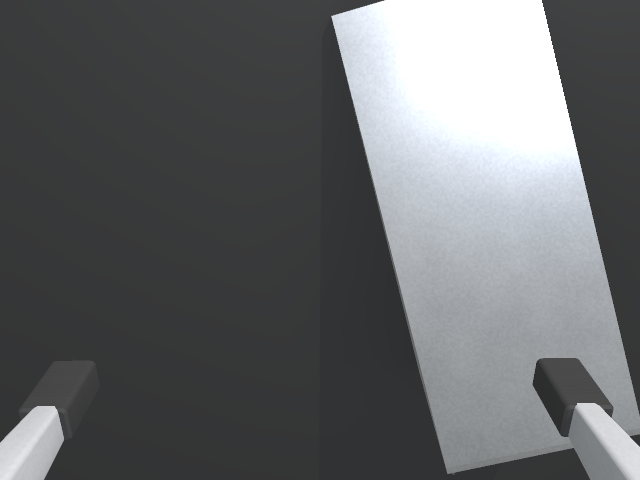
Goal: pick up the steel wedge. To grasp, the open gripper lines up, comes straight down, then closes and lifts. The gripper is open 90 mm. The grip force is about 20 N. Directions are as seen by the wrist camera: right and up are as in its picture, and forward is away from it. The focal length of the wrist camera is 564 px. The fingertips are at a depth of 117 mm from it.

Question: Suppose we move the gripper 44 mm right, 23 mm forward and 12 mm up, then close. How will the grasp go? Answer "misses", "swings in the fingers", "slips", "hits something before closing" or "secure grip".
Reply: slips

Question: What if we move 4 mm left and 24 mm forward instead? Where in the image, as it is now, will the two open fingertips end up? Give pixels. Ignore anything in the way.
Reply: (121, 351) and (482, 349)

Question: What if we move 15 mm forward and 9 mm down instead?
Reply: (123, 397) and (509, 394)

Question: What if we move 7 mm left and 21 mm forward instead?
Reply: (105, 353) and (473, 351)
